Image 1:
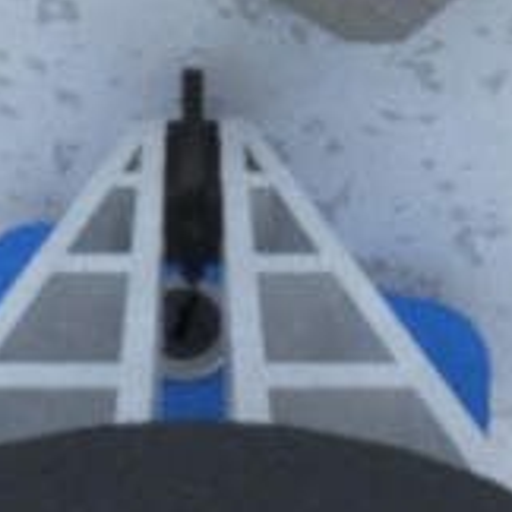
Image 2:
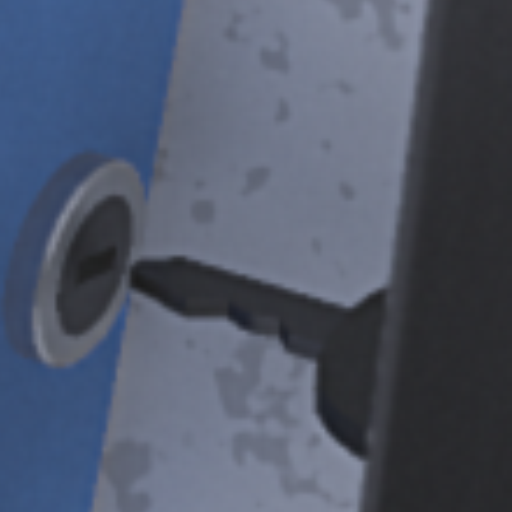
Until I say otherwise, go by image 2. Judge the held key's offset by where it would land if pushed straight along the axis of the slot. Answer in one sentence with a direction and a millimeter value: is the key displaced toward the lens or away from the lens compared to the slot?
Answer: It is displaced 4 mm away from the lens.
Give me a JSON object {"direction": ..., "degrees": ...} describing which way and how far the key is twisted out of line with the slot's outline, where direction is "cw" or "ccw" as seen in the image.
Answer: {"direction": "ccw", "degrees": 13.2}
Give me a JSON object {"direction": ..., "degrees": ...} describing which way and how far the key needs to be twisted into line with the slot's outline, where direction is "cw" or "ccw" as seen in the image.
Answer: {"direction": "cw", "degrees": 13.2}
